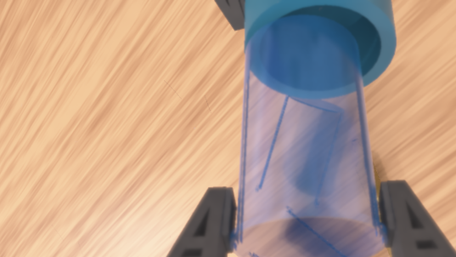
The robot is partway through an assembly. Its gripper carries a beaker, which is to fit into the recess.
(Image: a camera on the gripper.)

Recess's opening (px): (320, 53)
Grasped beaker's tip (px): (302, 58)
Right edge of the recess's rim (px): (381, 49)
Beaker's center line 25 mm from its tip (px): (304, 126)
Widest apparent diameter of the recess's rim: 122 px
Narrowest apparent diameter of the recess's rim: 85 px
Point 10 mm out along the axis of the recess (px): (321, 78)
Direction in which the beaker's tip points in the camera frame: [-0.03, -0.92, 0.39]
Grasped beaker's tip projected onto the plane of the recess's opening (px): (301, 53)
